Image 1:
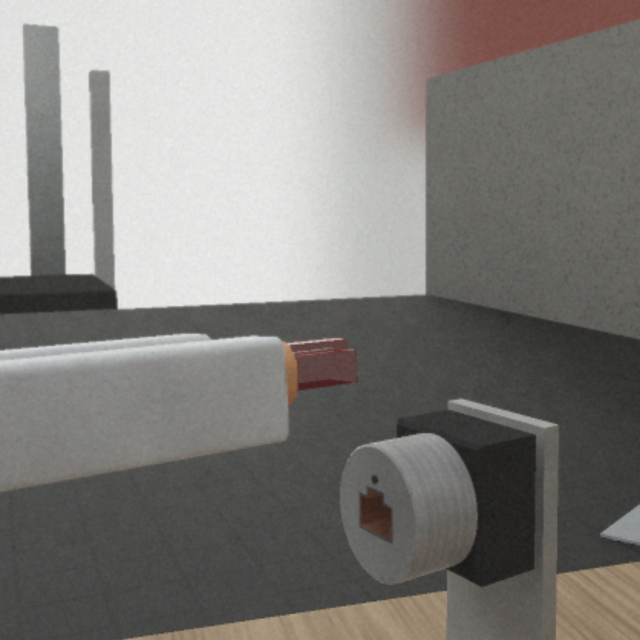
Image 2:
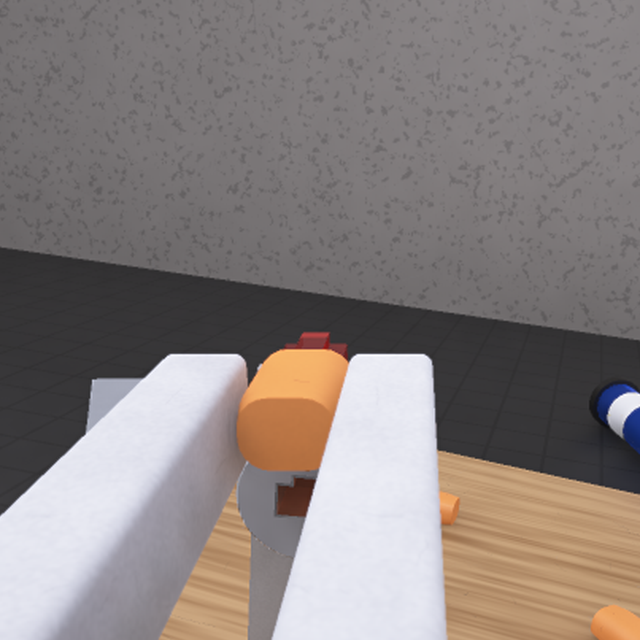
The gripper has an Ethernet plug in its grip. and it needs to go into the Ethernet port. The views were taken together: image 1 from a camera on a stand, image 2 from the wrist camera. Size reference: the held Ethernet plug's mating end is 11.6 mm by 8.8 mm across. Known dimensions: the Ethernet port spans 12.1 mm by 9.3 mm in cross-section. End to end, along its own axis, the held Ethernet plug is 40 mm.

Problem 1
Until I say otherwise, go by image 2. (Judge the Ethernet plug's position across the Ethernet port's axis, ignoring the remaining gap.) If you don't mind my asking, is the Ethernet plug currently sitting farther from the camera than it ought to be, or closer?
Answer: closer
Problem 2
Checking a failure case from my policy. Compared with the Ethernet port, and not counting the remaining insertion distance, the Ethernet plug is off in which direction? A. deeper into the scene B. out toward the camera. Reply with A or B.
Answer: B
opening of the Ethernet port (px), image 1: (375, 517)
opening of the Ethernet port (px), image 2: (305, 502)
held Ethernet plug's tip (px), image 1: (342, 364)
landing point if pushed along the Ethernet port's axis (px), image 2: (322, 347)
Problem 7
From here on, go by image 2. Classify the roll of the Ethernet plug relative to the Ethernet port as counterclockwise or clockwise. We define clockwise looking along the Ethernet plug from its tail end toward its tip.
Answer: counterclockwise
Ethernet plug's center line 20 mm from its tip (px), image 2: (304, 393)
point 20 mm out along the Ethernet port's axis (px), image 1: (295, 538)
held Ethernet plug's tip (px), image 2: (317, 360)
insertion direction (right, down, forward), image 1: [0.79, -0.05, 0.62]
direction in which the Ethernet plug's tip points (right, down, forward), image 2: [0.00, -0.35, 0.94]
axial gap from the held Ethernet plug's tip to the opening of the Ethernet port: 9 mm
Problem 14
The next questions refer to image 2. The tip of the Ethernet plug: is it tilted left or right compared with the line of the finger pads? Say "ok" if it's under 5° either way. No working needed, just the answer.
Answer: ok
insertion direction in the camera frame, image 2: [0.00, -0.35, 0.94]
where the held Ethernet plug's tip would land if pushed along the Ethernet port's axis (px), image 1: (379, 360)
